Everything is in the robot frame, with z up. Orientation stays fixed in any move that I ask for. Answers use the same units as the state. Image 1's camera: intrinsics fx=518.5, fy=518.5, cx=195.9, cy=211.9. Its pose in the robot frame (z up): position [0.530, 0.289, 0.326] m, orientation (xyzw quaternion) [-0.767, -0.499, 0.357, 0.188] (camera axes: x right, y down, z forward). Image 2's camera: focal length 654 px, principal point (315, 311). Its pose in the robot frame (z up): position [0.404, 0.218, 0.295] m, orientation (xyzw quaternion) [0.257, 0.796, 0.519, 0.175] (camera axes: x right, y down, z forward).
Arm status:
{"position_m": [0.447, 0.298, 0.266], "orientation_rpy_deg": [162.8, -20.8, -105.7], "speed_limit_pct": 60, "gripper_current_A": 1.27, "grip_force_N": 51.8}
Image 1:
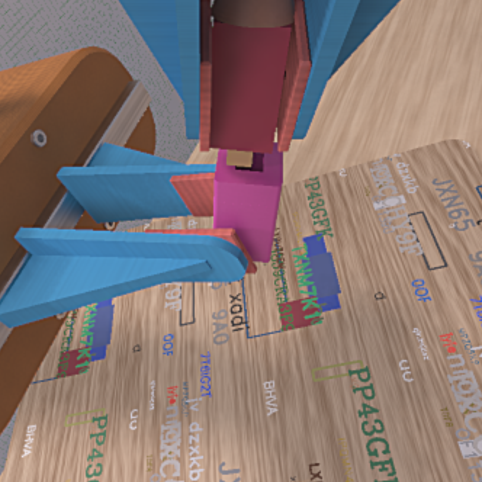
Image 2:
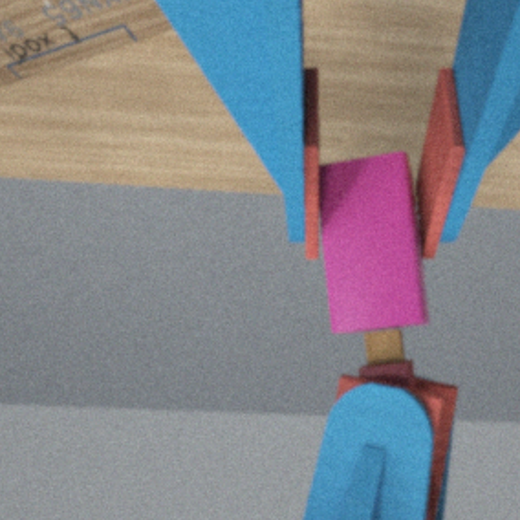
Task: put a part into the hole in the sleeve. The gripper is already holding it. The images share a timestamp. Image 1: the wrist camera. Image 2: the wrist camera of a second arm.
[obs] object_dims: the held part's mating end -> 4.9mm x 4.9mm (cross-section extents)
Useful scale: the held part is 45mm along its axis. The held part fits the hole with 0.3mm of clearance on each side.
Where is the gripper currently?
[0.447, 0.298, 0.266]
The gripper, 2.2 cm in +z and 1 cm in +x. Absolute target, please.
[0.457, 0.298, 0.288]
